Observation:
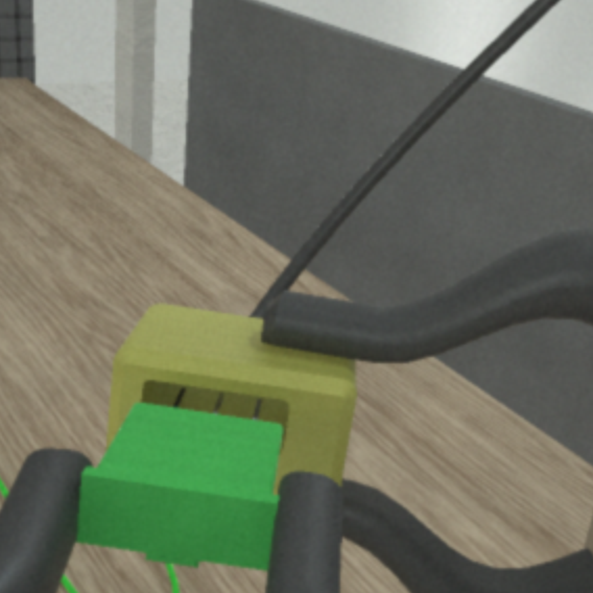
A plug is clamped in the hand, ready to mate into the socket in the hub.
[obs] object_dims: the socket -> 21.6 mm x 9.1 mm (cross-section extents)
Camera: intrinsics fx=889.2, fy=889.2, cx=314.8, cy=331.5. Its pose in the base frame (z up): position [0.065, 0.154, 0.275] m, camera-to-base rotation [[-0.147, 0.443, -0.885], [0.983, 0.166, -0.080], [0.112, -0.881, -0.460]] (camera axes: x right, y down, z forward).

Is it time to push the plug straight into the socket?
Yes. It's lined up and straight, so push it straight in.

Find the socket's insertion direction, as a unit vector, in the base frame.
[-0.98, -0.10, -0.16]

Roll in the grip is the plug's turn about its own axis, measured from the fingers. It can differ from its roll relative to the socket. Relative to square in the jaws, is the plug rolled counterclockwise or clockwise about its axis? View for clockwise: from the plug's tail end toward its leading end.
Clockwise

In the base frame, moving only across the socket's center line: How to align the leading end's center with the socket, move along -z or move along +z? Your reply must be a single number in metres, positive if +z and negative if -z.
0.0002

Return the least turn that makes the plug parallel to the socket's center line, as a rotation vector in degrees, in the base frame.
[0, 0, 0]

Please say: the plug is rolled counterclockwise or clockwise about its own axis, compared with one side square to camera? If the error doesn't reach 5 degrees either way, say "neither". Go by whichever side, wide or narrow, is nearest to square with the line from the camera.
Counterclockwise

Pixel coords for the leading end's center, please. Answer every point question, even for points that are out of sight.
(205, 439)

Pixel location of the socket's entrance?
(213, 418)

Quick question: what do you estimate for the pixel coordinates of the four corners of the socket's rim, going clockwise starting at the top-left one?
(143, 378), (290, 401), (282, 457), (137, 435)

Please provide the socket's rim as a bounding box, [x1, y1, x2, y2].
[137, 378, 290, 457]

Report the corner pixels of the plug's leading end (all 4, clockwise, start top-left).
(133, 400), (284, 423), (275, 478), (128, 455)

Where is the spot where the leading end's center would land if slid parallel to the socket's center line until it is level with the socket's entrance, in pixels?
(212, 419)

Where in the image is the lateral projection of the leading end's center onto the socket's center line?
(206, 438)
